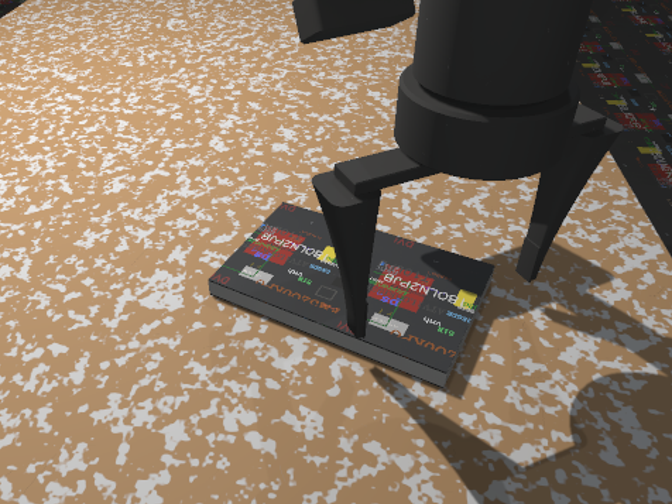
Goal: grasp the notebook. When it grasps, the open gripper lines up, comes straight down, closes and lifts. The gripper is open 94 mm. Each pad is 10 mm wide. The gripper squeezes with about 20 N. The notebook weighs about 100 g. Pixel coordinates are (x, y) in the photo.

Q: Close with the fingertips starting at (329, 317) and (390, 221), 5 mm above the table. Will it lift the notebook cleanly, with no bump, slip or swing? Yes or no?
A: No
